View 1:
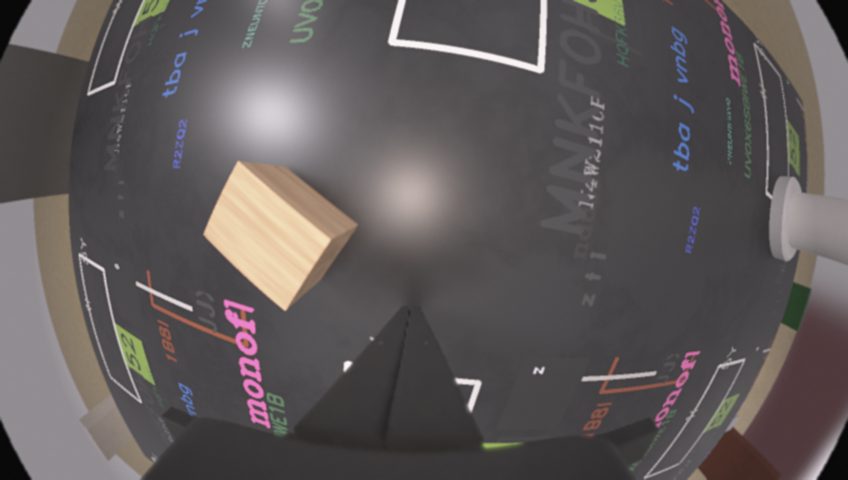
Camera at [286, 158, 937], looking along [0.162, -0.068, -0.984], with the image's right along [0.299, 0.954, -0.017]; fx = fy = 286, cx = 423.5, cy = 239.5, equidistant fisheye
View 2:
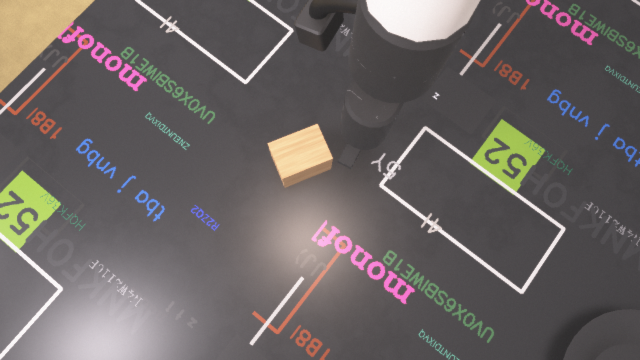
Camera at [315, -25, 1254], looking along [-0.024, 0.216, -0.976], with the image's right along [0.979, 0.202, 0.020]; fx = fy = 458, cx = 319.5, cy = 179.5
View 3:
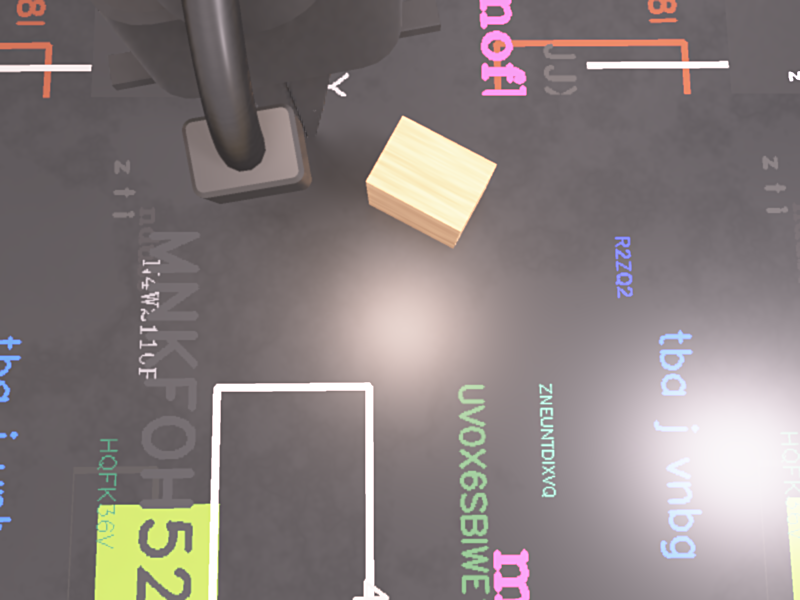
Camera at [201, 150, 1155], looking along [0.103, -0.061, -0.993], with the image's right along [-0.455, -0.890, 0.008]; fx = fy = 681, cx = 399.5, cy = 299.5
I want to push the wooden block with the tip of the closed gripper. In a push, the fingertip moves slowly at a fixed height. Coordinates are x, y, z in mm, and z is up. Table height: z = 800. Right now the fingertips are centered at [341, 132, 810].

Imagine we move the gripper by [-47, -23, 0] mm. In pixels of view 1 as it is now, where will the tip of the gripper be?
[334, 239]

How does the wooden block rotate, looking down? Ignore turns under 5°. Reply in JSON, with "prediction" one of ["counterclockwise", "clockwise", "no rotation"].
{"prediction": "counterclockwise"}
